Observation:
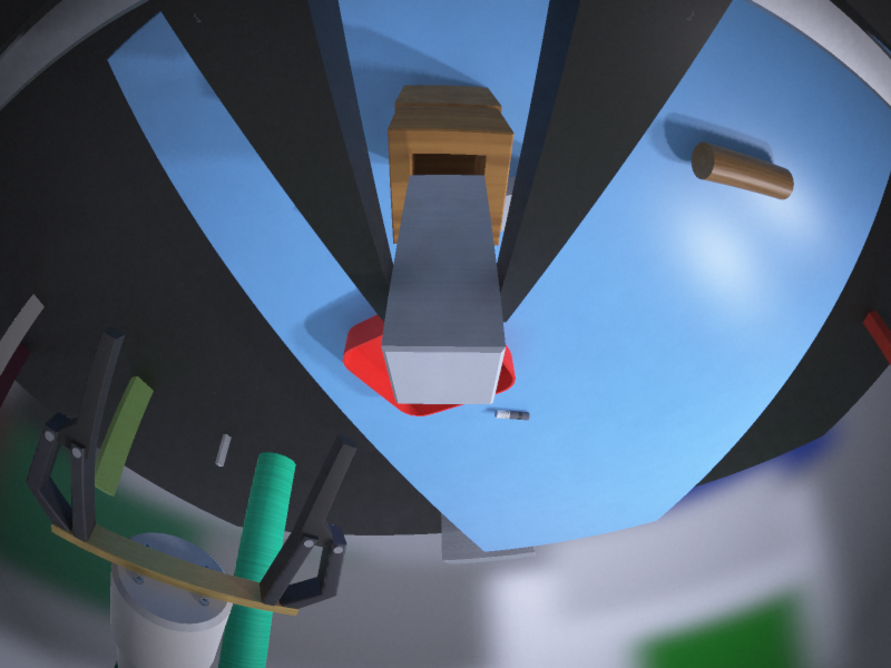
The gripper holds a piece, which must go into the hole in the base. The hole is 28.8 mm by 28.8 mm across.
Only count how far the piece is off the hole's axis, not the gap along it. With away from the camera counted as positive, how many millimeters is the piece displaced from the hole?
-1.7 mm
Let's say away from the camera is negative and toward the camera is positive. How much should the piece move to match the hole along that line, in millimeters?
-1.7 mm
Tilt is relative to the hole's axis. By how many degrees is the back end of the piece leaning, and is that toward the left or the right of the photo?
2°, toward the left.
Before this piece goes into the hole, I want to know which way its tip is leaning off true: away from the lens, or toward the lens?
Toward the lens
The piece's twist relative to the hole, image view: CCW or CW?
CCW
